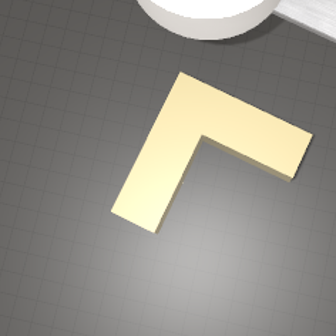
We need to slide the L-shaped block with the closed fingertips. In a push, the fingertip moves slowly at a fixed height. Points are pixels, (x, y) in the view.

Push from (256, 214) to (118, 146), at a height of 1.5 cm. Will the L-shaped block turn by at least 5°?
Yes
